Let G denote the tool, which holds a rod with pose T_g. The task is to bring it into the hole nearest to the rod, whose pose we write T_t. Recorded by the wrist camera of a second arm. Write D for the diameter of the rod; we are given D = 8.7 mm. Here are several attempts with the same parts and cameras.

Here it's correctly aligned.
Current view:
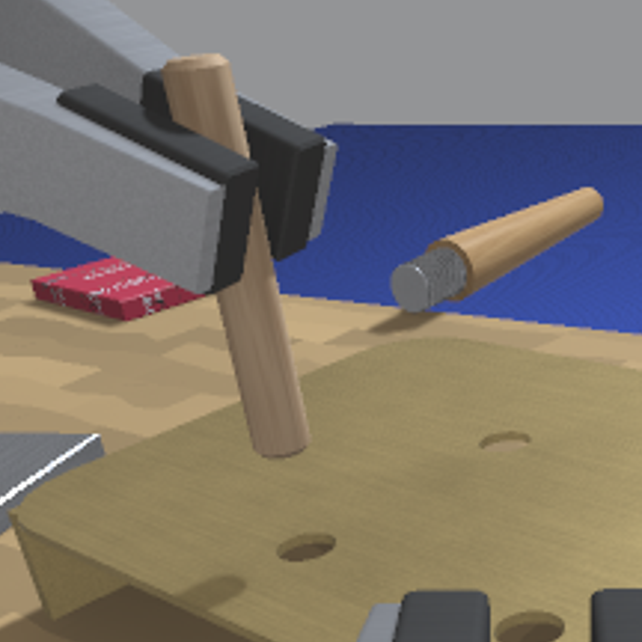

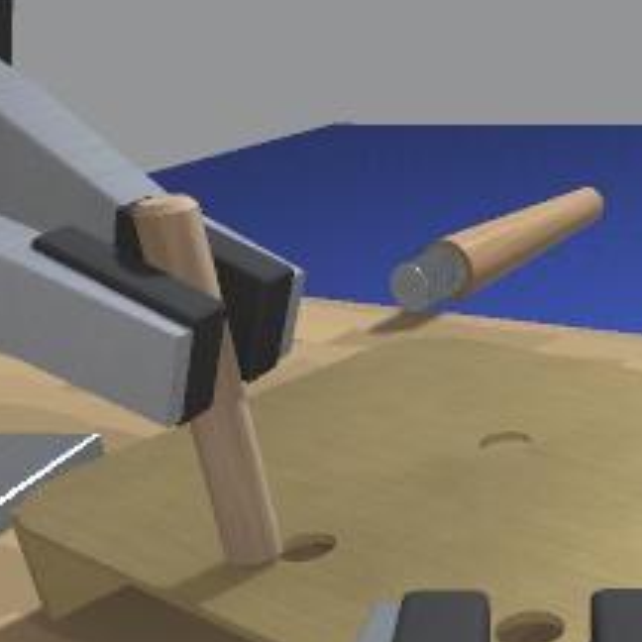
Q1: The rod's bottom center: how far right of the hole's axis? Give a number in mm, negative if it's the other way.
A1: -8.0
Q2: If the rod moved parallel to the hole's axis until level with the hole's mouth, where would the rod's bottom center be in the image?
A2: x=256, y=561

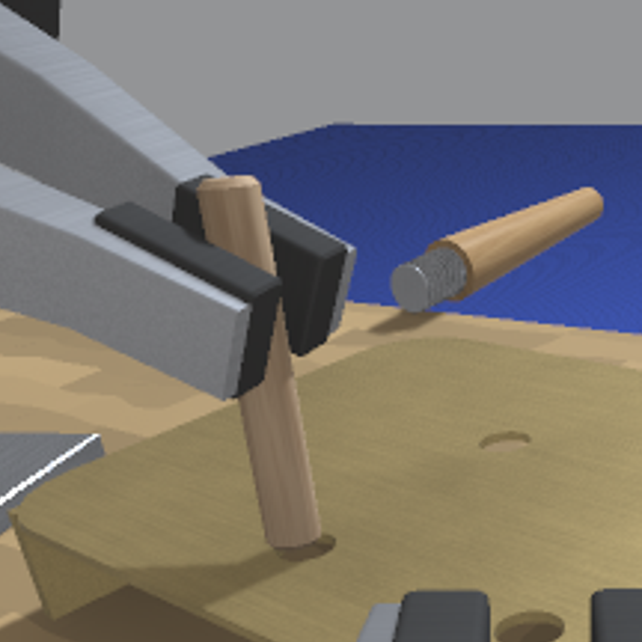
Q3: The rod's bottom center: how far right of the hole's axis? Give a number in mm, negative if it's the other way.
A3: -1.5
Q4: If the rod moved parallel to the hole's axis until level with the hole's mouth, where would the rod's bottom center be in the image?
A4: x=297, y=551

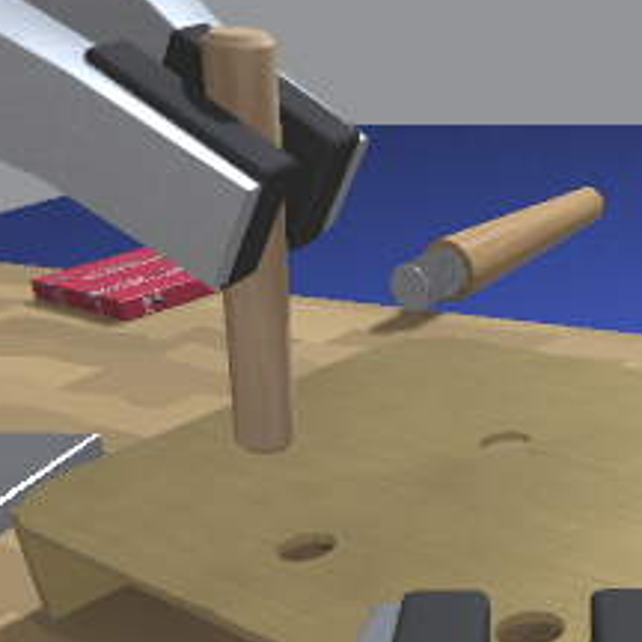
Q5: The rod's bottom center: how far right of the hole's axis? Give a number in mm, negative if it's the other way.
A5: -2.3
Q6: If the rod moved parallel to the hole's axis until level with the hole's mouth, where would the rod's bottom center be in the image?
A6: x=295, y=565
